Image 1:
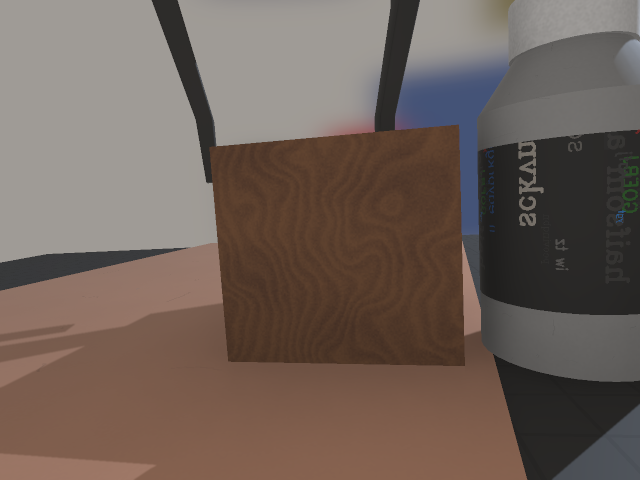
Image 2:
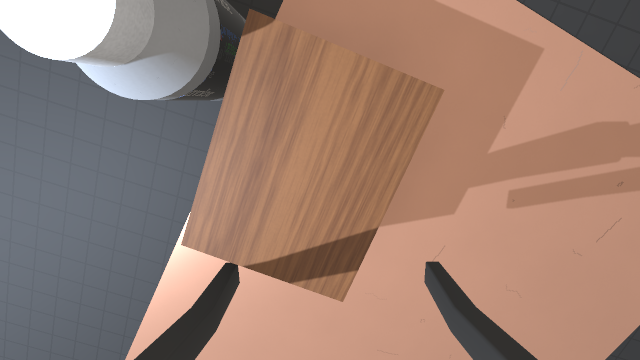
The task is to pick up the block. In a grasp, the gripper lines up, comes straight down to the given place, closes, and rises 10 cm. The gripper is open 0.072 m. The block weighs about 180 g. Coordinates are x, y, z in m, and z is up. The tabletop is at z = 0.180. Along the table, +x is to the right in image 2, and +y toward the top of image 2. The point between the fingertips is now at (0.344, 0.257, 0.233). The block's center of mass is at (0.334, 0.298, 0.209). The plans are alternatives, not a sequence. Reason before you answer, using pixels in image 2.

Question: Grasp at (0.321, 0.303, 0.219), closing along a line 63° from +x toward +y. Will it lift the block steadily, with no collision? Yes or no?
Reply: Open fingertips: (239, 222) and (316, 61)
Their height above the table: 0.039 m
Way in: a finger hits the block at (234, 251).
Answer: No

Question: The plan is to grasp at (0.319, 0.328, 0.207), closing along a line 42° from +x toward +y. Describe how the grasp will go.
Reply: Open fingertips: (215, 143) and (338, 19)
Their height above the table: 0.027 m
Way in: clear.
The fingers overlap it by 0.032 m from their tips.
They meet a corner or a slope.
That's too steep for friction to hold.
Answer: It slips out as the fingers close.

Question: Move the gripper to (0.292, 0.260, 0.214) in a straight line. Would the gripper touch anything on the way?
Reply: Path of the gripper's tip: (330, 272) to (217, 241)
Height above the table: 0.053 m to 0.034 m
After 0.028 m, a finger hits the block at (355, 245).
Answer: Yes.
